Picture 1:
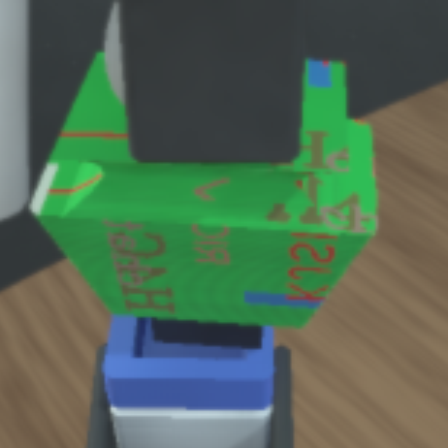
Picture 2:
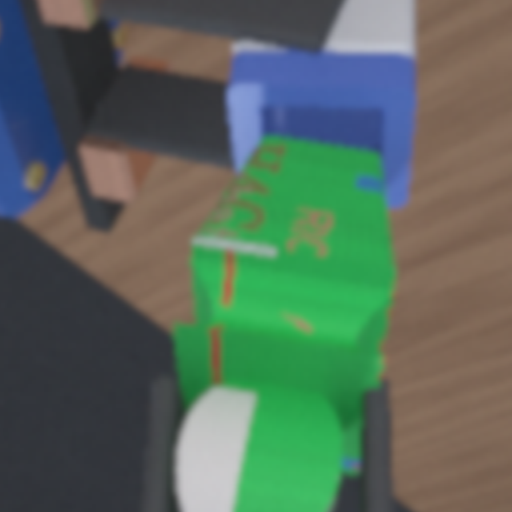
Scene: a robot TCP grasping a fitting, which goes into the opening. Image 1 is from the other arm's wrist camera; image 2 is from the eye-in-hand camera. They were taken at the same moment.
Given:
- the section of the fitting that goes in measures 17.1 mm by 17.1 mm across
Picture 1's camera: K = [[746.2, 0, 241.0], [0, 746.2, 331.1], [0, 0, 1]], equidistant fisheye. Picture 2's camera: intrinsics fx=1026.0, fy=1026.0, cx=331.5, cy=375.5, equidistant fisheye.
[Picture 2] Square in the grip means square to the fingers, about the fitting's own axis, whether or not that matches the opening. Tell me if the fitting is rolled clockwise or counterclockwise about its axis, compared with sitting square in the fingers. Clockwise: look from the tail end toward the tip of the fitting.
Clockwise
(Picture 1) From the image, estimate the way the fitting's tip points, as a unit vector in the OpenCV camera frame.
[-0.01, 0.63, 0.78]
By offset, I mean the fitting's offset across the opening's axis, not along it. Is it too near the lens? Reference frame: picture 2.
No
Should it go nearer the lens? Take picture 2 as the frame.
Yes
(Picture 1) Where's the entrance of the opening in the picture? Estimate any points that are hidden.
(191, 318)
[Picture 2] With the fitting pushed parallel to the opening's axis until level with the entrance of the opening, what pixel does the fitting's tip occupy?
(322, 165)
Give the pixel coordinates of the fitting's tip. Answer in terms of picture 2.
(321, 178)
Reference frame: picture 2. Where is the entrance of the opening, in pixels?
(322, 149)
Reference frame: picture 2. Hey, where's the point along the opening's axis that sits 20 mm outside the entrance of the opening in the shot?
(316, 254)
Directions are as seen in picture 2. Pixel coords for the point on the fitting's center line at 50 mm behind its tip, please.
(261, 476)
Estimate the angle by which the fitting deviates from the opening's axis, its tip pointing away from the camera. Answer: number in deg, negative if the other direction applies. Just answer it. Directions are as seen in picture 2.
-1
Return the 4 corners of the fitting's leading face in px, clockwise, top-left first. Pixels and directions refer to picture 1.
(171, 268), (265, 274), (258, 349), (156, 342)
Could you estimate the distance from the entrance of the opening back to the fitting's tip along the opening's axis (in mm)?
3 mm
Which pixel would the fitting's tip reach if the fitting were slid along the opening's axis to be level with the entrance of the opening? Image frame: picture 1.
(213, 318)
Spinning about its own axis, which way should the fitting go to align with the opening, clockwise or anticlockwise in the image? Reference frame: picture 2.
It should go anticlockwise.
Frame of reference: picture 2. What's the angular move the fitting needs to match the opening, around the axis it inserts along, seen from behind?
4 degrees counterclockwise
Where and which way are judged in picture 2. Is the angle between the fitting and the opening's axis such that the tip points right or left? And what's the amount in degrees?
Right, 6°
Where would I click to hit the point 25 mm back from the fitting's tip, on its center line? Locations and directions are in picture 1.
(210, 191)
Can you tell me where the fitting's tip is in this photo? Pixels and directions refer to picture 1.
(212, 307)
